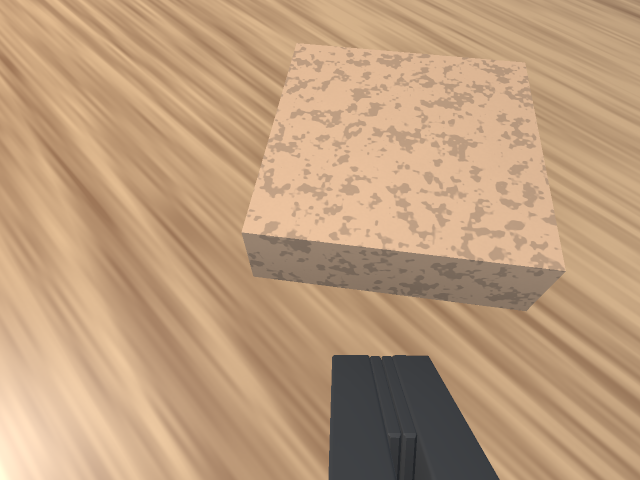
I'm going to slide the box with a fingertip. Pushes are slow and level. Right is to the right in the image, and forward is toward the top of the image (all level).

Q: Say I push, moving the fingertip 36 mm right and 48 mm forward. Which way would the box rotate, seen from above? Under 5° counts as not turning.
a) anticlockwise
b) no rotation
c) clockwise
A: a

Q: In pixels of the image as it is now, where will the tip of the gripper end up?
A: (488, 231)

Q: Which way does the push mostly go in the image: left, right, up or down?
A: up

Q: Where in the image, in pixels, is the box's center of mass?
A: (398, 162)

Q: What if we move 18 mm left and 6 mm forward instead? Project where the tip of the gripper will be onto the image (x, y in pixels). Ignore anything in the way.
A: (300, 377)

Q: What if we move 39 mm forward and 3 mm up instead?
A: (369, 250)

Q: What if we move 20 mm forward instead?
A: (373, 320)
